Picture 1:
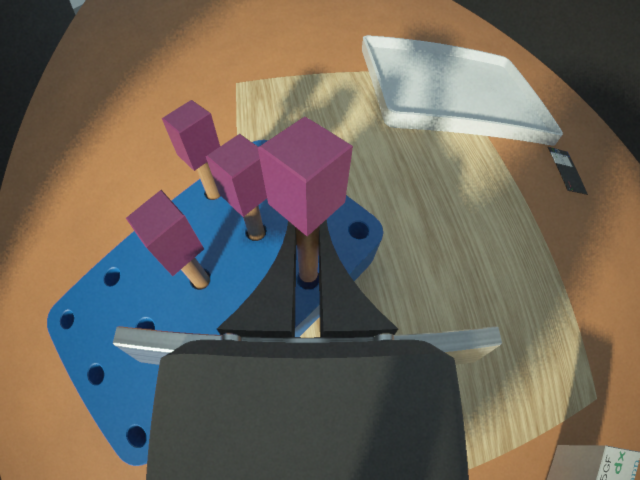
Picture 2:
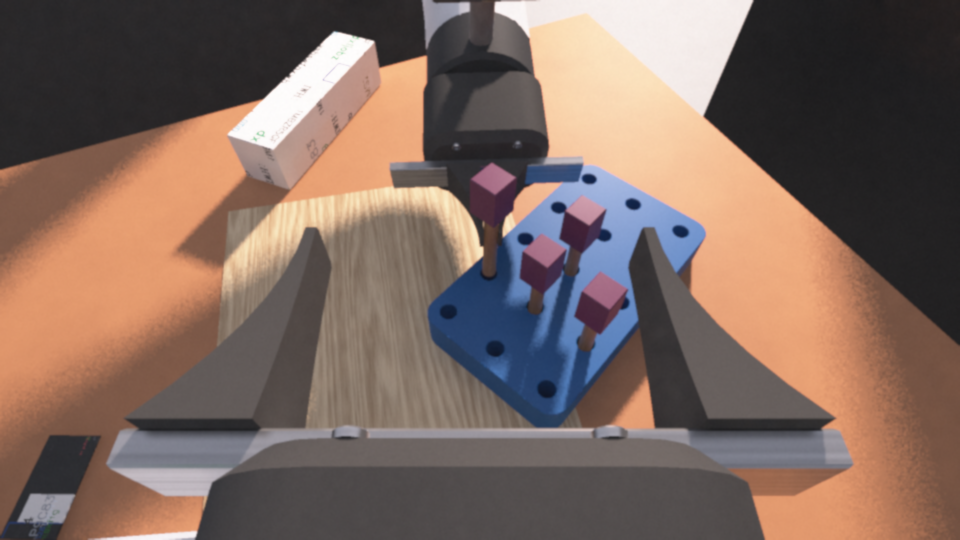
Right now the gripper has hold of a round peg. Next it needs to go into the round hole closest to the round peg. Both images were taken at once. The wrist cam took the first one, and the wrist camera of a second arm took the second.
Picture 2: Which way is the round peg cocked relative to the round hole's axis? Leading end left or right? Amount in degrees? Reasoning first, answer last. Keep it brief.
Leading end at (489, 271)
50 mm back along its center line: (491, 217)
If it were straight, that would be at (490, 217)
The difference has a component of 1.1 px right
At about 1.9 px/mm, that's 1.1 / 1.9 = 0.6 mm
Its top leans asin(0.6 / 50) = 1° that way, so its leading end points left
Answer: left, 1°
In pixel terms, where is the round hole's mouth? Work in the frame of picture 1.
(308, 278)
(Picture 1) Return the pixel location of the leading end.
(308, 274)
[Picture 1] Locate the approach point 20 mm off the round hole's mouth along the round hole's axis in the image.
(308, 260)
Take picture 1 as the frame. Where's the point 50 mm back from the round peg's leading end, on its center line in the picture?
(306, 212)
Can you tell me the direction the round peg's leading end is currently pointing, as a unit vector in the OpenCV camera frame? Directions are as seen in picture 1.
[0.01, 0.47, 0.88]
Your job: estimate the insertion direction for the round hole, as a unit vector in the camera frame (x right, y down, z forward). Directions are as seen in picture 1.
[0.00, 0.47, 0.88]
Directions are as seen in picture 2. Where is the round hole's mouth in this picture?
(488, 273)
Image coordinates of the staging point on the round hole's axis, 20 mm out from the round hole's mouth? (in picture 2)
(489, 253)
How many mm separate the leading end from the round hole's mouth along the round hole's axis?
3.0 mm
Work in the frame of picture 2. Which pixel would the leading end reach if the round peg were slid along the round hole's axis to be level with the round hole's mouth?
(488, 274)
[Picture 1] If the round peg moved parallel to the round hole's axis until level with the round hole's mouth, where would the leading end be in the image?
(308, 276)
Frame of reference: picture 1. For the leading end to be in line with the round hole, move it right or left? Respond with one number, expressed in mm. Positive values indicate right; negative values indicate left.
0.0
